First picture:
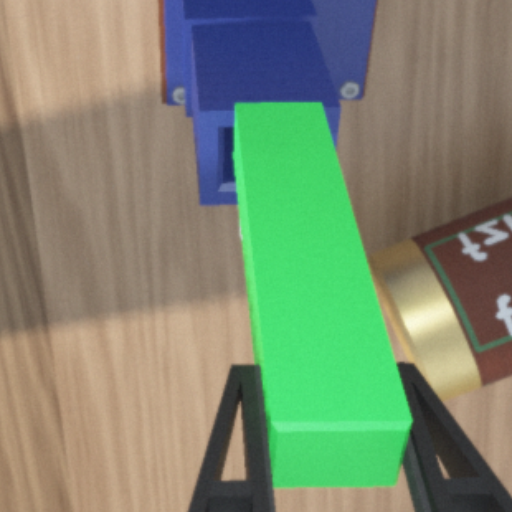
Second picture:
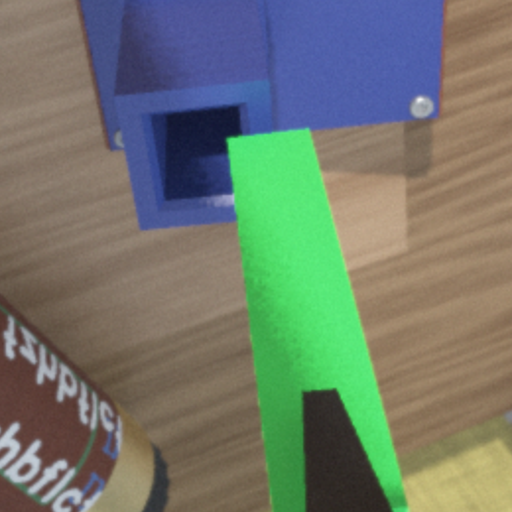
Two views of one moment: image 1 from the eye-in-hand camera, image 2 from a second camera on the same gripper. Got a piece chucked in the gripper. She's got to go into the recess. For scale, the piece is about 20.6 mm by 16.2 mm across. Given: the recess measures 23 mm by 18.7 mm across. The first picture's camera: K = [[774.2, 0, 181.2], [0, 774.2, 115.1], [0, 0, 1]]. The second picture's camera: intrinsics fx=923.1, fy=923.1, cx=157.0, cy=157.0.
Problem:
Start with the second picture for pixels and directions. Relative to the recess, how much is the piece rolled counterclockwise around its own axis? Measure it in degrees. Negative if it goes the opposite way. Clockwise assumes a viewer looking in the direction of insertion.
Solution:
0
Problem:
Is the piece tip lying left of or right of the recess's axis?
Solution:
right
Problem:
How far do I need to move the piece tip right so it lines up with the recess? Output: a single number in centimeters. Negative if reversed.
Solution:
-1.45
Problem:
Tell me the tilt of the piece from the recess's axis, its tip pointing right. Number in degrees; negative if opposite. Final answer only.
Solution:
-1
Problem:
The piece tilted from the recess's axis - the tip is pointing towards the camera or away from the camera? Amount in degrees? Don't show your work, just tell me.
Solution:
away, 2 degrees
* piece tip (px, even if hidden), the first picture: (276, 128)
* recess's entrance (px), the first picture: (267, 158)
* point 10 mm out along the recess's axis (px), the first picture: (272, 182)
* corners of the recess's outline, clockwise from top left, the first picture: (224, 131), (313, 128), (308, 184), (223, 187)
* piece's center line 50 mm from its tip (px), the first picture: (303, 274)
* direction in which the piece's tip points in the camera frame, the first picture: [0.00, -0.55, 0.83]
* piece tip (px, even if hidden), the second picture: (271, 173)
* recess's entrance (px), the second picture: (200, 159)
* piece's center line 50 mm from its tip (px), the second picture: (303, 348)
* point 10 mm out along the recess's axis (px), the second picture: (201, 188)
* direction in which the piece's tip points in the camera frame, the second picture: [0.00, -0.55, 0.83]
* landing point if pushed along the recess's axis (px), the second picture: (268, 155)
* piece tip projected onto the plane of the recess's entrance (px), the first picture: (272, 113)
